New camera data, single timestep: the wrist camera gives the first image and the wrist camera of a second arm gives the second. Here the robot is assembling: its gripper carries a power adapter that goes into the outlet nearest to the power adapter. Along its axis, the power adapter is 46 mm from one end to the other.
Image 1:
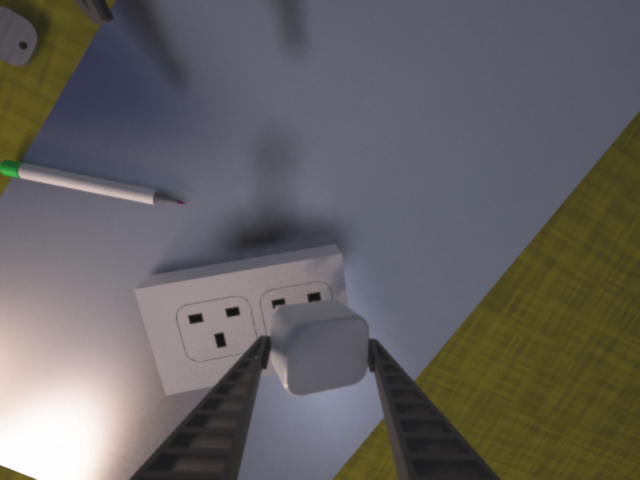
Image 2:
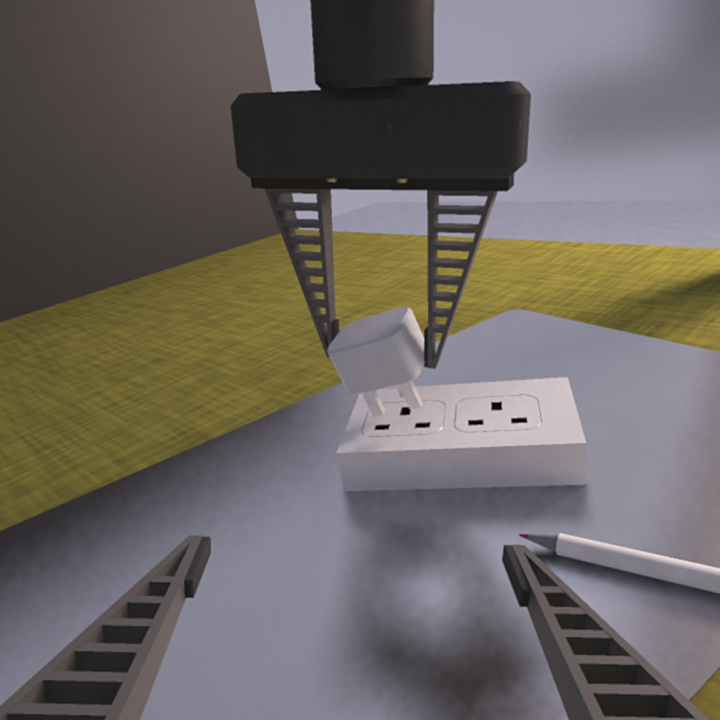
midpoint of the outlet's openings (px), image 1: [299, 314]

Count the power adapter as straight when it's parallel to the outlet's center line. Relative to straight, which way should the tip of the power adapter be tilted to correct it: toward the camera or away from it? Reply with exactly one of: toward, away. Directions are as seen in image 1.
toward
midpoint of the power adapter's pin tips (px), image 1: [298, 321]
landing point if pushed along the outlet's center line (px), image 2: [405, 418]
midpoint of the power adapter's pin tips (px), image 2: [402, 401]
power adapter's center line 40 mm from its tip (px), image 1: [324, 351]
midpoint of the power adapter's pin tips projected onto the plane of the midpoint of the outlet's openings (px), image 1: [297, 313]
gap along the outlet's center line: 11 mm

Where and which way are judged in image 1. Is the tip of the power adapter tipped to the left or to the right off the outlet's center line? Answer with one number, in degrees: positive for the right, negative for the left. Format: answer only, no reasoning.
-15

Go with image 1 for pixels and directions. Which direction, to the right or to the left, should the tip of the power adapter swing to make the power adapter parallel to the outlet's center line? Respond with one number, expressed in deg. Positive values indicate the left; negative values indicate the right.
-15
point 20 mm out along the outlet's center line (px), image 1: [301, 330]
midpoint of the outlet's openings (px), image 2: [404, 417]
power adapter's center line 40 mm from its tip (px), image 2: [373, 338]
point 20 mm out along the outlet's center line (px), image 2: [399, 385]
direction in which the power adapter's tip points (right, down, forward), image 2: [0.41, 0.84, 0.36]

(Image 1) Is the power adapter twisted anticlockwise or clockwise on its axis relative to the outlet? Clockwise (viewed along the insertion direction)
clockwise

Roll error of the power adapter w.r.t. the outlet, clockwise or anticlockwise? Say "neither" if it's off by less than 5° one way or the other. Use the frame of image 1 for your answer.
clockwise

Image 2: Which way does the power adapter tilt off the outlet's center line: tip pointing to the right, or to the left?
right

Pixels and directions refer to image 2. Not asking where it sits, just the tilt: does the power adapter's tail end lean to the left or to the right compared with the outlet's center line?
left
